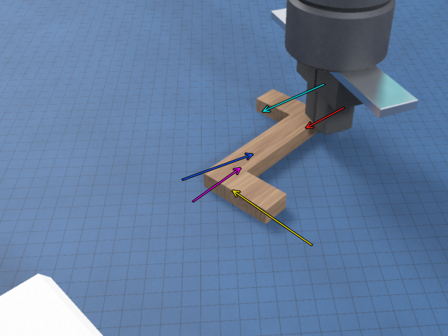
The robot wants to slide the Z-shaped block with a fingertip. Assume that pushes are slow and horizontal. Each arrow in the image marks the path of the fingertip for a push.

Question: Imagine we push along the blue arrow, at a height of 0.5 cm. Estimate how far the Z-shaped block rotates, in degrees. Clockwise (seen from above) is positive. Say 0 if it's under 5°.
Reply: -7
